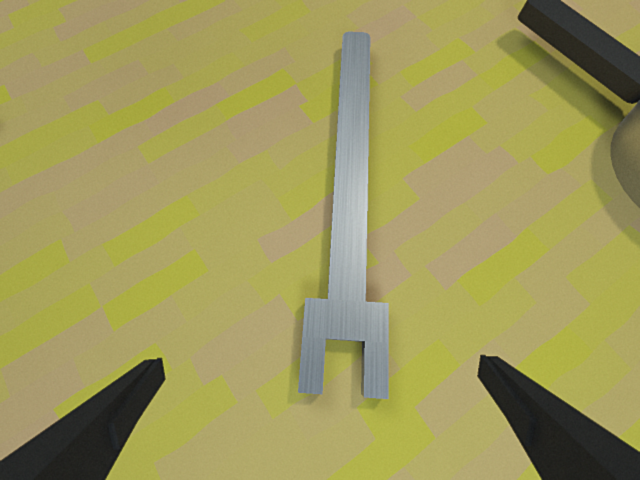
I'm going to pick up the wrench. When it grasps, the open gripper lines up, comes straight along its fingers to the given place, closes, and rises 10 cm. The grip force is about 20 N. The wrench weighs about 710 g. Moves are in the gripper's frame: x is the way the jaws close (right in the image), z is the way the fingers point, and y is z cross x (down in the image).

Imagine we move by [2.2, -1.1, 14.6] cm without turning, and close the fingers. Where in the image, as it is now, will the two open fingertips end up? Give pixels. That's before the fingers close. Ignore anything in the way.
[294, 211] and [409, 210]

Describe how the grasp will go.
It's held firmly, and lifts cleanly.
